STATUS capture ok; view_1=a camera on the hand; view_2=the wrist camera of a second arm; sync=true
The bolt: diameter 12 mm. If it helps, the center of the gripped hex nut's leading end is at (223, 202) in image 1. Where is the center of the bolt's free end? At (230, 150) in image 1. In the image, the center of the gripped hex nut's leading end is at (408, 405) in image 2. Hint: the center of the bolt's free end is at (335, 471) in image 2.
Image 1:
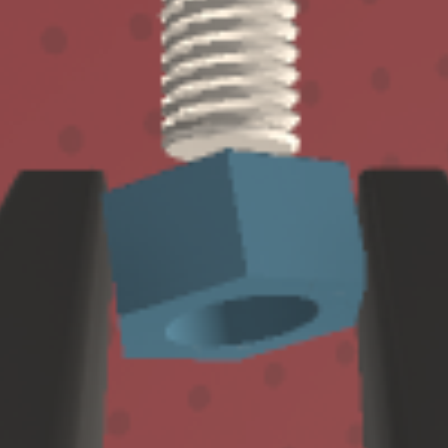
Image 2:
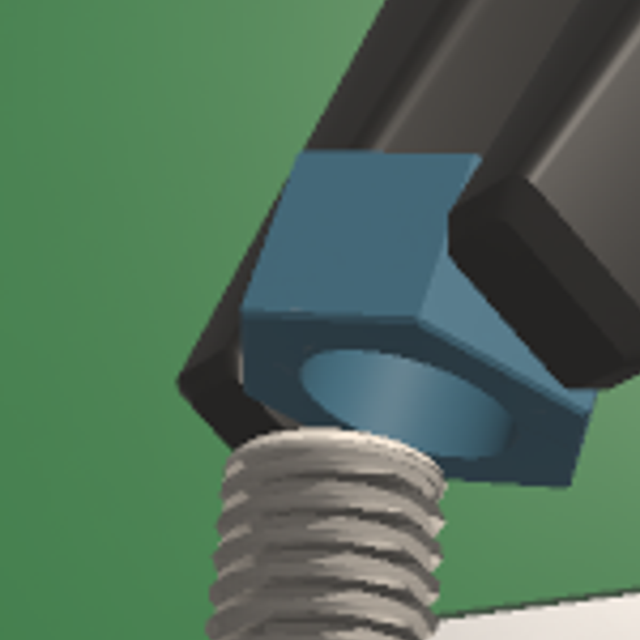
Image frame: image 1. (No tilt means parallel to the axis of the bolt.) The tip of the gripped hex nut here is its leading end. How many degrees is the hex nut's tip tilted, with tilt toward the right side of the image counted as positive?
-8.4°

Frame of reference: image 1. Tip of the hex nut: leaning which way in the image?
Left

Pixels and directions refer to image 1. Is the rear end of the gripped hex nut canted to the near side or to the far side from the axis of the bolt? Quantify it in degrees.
10.4 degrees to the near side

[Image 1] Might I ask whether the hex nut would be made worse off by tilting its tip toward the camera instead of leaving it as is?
No

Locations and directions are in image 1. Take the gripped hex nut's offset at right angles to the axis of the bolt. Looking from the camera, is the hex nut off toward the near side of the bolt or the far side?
Near side

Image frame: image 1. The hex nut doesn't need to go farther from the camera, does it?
Yes, it does.
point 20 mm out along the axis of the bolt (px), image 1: (231, 387)
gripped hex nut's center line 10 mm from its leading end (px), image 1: (242, 319)
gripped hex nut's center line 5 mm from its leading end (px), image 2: (435, 325)
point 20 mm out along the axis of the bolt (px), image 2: (362, 140)
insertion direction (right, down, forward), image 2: [-0.03, 0.89, -0.46]
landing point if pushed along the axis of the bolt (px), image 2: (402, 497)
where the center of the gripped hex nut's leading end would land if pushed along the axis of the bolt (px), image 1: (222, 137)
